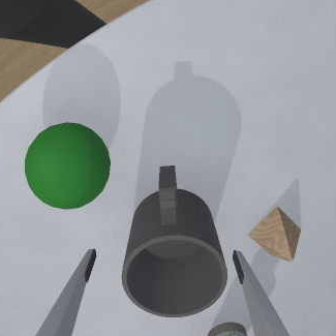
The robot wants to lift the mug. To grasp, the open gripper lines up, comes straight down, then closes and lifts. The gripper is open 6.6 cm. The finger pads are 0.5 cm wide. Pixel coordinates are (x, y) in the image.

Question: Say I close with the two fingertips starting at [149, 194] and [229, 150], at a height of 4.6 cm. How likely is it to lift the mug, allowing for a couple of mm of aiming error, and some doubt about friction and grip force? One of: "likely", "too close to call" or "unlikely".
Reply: too close to call
